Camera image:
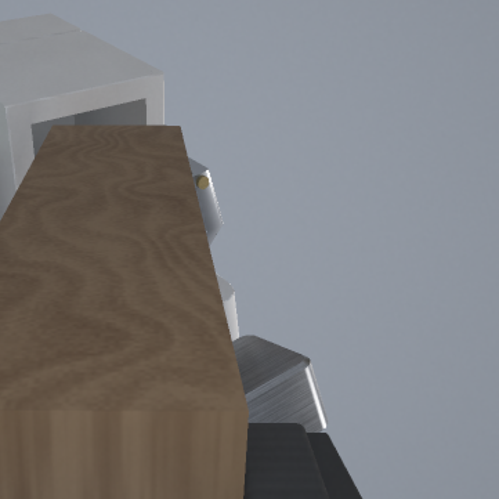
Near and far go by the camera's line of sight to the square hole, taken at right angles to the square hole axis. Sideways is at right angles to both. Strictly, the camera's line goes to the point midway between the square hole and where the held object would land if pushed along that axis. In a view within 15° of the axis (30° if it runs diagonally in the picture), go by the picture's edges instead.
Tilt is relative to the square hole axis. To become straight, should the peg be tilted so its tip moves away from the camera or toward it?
It should be tilted so its tip moves toward the camera.
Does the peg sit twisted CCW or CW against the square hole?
It sits twisted 5° CW.
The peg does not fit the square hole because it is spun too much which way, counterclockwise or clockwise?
clockwise
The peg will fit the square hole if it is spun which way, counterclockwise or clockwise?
counterclockwise
